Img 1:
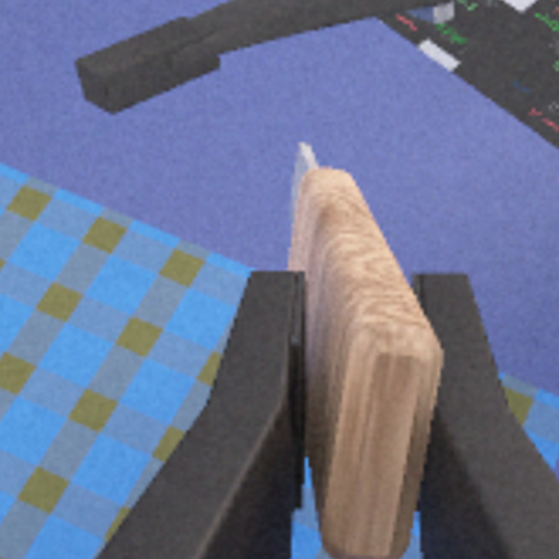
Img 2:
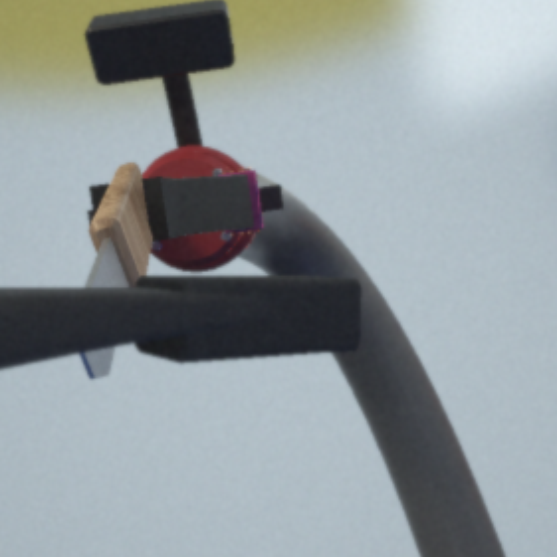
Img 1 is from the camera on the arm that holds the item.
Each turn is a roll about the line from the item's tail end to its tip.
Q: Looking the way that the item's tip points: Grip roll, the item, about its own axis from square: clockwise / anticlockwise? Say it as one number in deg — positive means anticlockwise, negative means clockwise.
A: -8

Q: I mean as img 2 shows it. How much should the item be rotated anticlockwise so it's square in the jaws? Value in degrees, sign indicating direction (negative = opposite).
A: -8
